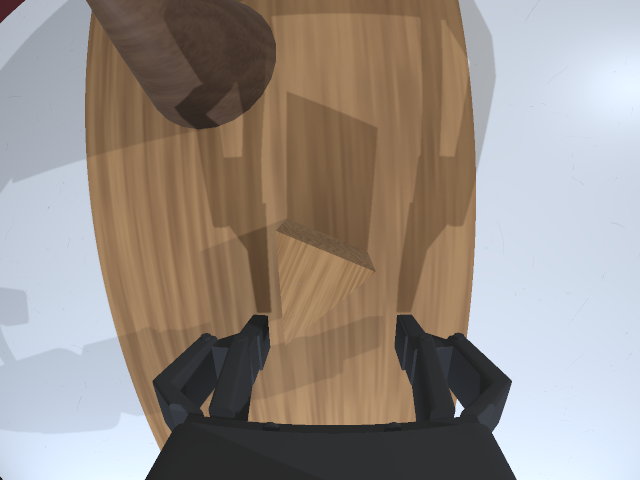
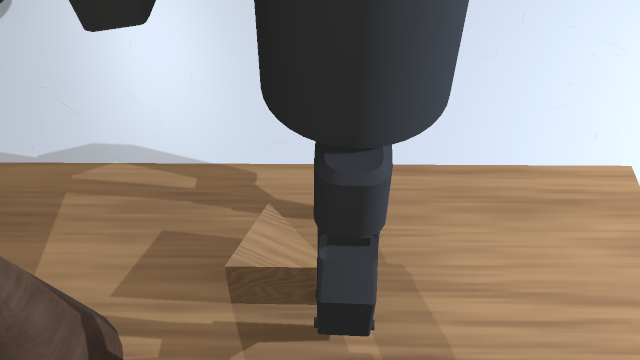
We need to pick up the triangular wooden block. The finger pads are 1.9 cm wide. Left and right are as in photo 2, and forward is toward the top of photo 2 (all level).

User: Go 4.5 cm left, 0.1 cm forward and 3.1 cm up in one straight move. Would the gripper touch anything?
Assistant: No.
